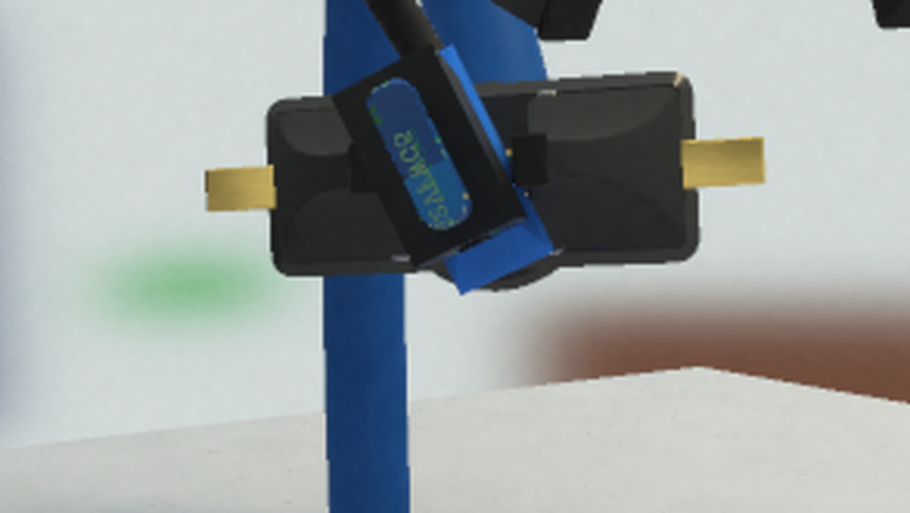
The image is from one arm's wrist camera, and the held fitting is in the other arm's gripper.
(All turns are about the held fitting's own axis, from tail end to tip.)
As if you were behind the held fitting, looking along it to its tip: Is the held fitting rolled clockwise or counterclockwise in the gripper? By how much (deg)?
clockwise, 24°
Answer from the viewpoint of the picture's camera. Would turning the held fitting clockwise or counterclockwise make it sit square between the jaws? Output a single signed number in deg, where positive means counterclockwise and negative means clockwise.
-24
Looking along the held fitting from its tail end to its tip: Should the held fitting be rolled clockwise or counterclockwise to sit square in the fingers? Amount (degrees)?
counterclockwise, 24°
